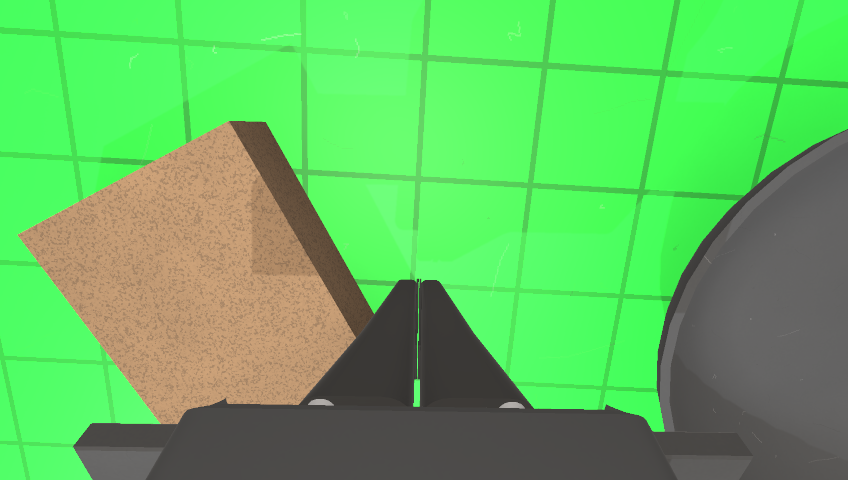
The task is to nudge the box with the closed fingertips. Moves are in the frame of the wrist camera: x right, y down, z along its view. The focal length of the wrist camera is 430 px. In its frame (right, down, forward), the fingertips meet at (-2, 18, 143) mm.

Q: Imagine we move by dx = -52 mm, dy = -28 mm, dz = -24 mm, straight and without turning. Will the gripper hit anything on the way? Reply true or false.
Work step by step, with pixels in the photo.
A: Path of the gripper's tip: (418, 293) to (230, 201)
Height above the table: 16 mm to 32 mm
After 19 mm, a finger hits the box at (336, 304).
Answer: true

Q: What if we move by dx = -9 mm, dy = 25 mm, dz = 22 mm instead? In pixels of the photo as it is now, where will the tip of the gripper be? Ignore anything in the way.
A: (394, 352)

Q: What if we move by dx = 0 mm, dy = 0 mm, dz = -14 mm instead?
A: (418, 299)

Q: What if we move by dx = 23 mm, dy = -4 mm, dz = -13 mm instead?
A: (494, 286)

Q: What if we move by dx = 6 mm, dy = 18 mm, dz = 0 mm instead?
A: (435, 347)

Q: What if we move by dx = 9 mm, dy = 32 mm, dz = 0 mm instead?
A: (446, 389)
